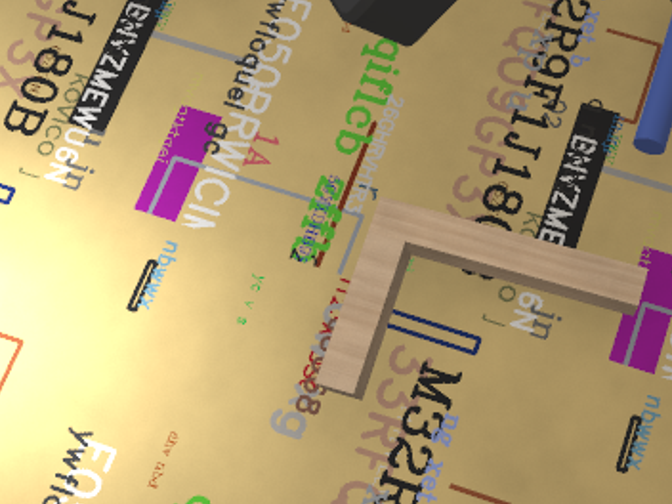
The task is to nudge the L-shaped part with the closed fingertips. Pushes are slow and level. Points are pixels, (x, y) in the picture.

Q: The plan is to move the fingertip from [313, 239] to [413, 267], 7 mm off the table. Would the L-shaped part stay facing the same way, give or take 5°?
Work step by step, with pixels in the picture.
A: In the picture, it goes mostly right.
The center of mass is at [456, 278].
The push's line passes through the center of mass.
Pushing right, through the center of mass, slides it with almost no turn.
Answer: Yes.
